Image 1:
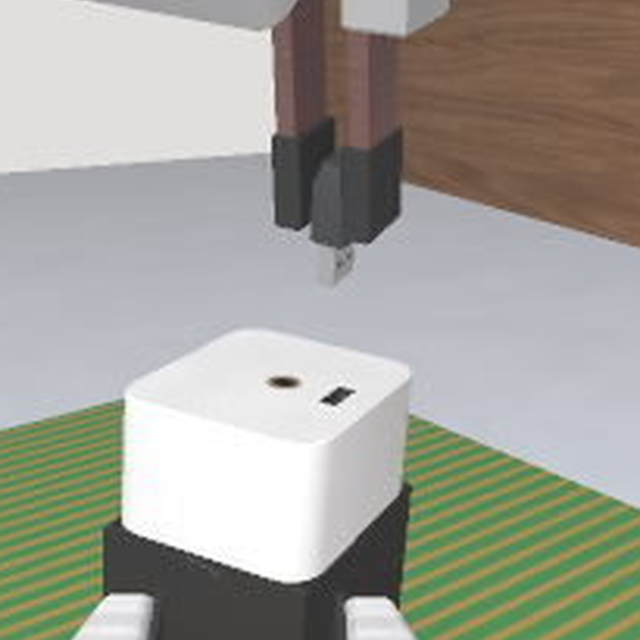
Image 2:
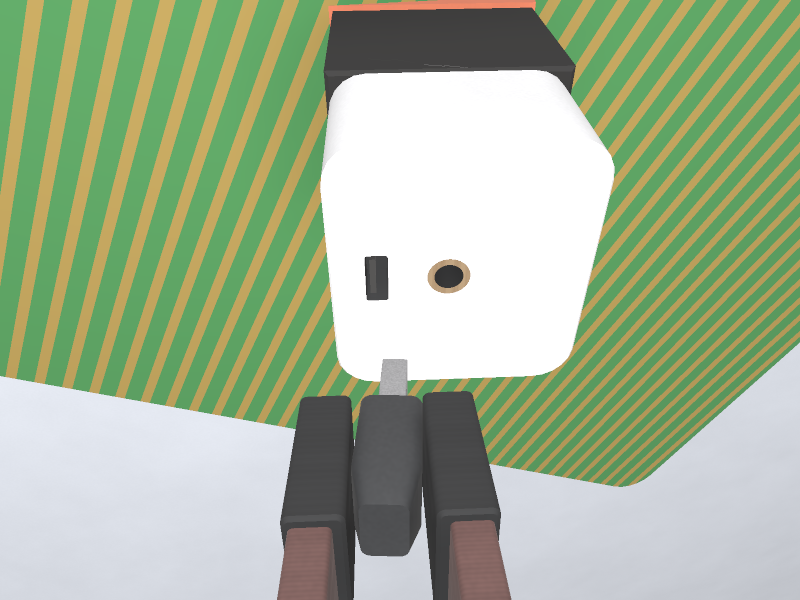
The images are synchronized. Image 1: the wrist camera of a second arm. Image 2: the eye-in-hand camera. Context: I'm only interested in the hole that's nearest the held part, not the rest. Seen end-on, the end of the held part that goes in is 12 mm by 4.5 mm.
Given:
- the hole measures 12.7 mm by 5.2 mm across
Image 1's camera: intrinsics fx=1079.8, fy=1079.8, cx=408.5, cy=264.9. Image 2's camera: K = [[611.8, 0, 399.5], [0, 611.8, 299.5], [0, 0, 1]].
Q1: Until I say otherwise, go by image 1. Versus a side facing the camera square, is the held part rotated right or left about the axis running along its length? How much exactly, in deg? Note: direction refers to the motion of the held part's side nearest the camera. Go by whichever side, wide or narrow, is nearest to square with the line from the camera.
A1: Unclear from this view: probably between 46 deg left and 14 deg left. A closer look or another angle would help.
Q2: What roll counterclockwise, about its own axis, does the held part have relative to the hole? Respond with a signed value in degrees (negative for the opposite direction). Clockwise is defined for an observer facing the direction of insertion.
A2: 0
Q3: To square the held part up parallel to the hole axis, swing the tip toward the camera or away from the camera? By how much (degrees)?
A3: Toward, 12 deg
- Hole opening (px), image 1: (337, 396)
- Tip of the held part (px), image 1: (335, 276)
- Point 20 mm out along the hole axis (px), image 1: (343, 326)
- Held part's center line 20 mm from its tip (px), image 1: (339, 207)
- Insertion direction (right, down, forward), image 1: [-0.09, 0.96, 0.27]
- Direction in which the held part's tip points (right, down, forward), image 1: [-0.09, 0.88, 0.47]
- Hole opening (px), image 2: (376, 278)
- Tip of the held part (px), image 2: (395, 385)
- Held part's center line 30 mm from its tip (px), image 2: (385, 513)
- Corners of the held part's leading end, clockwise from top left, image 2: (382, 358), (407, 358), (407, 411), (383, 410)
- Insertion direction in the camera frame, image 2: [-0.04, -0.64, 0.77]
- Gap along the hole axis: 33.3 mm
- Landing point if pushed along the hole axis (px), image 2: (390, 275)
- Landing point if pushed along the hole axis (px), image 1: (325, 394)
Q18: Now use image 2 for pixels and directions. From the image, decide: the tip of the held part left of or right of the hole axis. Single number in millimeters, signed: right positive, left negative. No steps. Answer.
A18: +3.0
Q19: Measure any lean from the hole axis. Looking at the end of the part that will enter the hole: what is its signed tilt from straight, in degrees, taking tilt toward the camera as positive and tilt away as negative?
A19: -11°
